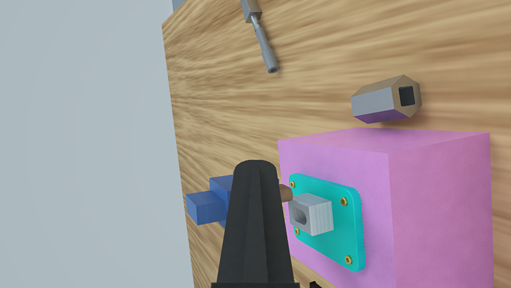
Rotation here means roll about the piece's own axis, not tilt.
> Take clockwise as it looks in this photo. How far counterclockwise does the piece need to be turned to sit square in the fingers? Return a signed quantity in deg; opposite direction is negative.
-17

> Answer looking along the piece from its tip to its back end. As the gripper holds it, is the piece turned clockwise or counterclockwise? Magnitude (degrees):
Clockwise, 17°

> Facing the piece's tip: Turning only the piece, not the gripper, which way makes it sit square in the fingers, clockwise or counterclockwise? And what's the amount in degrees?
Counterclockwise, 17°
